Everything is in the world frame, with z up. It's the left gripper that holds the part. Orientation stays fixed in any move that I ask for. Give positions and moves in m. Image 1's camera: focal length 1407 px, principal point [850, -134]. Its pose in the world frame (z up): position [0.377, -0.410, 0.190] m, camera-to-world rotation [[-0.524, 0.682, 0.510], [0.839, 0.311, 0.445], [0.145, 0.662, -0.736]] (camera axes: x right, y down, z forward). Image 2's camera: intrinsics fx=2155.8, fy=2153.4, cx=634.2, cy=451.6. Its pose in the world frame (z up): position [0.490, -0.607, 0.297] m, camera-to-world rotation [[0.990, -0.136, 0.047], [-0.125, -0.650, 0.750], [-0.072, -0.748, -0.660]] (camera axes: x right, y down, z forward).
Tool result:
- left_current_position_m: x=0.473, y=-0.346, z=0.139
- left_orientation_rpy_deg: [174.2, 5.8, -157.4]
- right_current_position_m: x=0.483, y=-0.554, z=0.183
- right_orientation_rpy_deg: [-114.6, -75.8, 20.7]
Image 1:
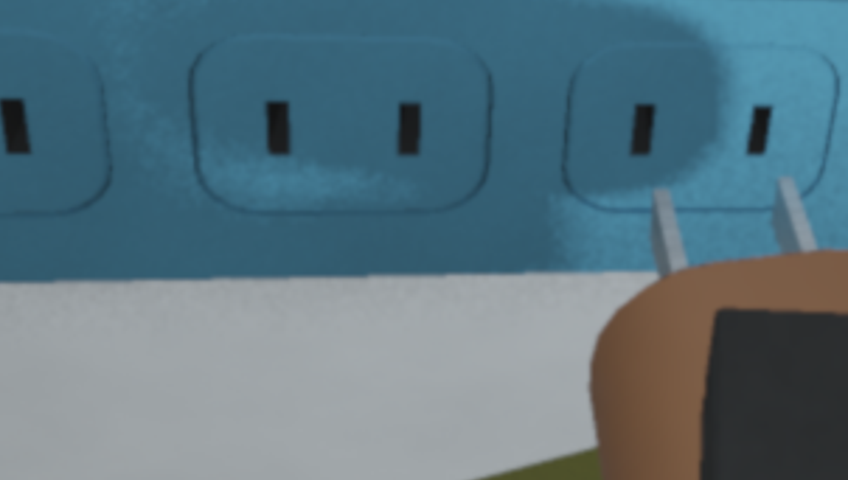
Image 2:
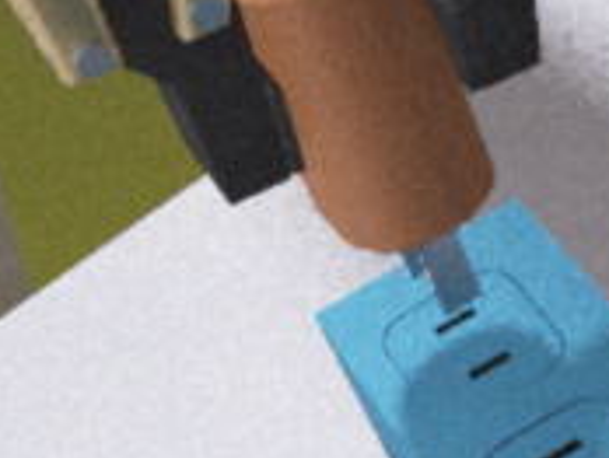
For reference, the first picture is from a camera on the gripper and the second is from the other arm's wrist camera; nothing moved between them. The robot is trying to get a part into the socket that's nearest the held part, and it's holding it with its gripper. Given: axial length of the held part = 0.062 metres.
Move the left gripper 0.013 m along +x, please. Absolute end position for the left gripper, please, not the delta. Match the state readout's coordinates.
x=0.486, y=-0.346, z=0.139
